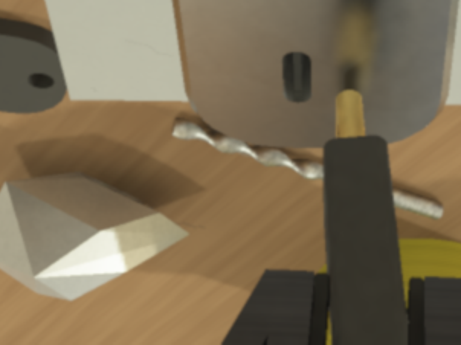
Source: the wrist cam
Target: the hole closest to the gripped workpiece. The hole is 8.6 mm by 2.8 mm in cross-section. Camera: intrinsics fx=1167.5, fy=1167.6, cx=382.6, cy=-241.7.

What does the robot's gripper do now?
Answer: Tilt the gripped workpiece's back end 5.5° left, pivoting on its leading end. Move the gripped workpiece 5.2 mm left and 3.3 mm closer to the camera. Then guide it straight in.

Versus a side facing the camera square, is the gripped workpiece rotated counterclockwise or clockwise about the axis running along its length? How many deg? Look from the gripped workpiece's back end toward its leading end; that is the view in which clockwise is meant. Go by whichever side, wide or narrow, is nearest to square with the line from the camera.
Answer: 3.3° clockwise

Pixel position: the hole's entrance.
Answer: [297, 77]

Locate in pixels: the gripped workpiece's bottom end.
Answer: [348, 112]

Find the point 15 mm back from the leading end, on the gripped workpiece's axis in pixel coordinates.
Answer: [361, 258]

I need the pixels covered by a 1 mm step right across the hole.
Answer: 10.1

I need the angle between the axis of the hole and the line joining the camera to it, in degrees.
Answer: 55.9

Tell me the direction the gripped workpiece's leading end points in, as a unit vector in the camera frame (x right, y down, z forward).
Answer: [-0.10, -0.64, 0.76]

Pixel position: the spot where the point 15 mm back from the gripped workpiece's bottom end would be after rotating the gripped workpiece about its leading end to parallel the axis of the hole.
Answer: [344, 259]

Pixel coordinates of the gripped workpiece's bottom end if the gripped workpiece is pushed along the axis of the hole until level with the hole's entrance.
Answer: [348, 98]

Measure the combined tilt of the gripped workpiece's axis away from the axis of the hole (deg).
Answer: 5.6
